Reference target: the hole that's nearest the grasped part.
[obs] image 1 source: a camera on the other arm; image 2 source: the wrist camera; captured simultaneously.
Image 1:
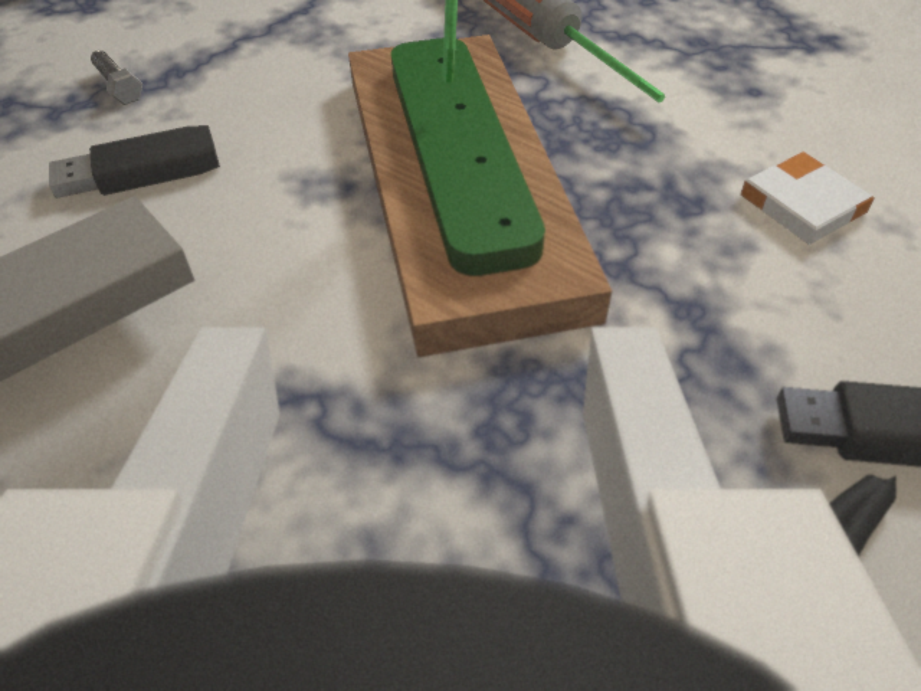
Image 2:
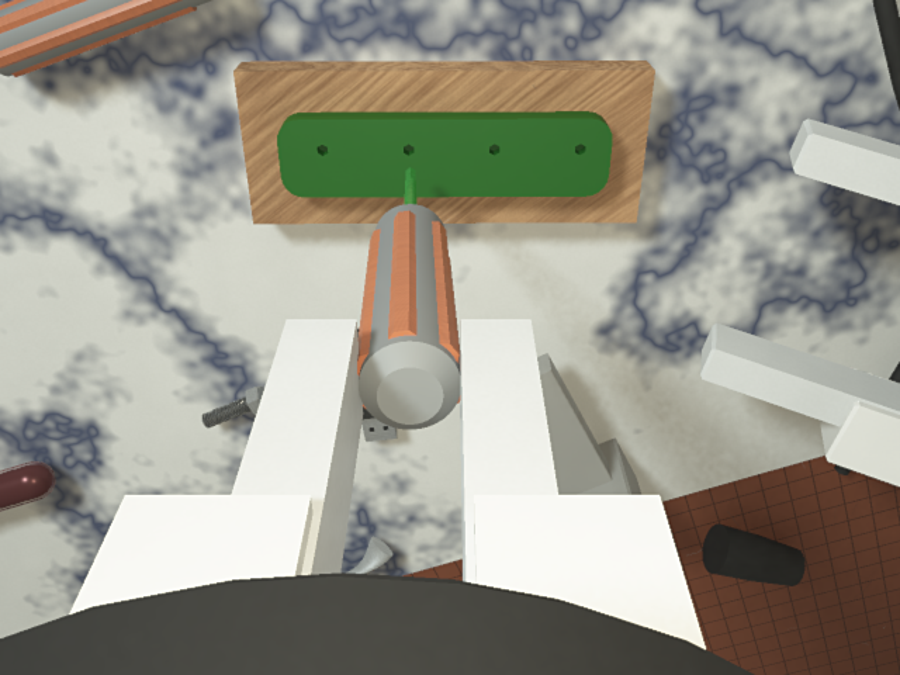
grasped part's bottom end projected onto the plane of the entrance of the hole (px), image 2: (411, 161)
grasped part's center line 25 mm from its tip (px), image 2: (410, 200)
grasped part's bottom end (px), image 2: (410, 172)
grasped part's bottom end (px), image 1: (447, 80)
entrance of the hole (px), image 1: (460, 106)
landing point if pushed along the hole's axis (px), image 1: (448, 109)
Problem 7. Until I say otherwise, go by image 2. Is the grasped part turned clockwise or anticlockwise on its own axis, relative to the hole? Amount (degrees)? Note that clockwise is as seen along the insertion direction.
Can't tell exactly from this view: somewhere between 7° clockwise and 24° anticlockwise. A closer look or another angle would help.
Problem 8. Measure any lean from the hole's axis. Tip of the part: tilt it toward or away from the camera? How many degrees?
Toward, 4°
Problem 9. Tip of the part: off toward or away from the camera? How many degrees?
Away, 4°
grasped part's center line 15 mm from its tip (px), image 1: (450, 27)
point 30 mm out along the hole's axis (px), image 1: (458, 1)
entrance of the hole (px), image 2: (408, 150)
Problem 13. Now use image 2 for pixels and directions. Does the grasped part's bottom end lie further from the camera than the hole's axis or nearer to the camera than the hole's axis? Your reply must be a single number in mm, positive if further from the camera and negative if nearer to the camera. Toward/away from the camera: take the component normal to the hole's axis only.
3
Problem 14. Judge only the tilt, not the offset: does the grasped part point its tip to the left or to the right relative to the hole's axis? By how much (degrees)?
1° left
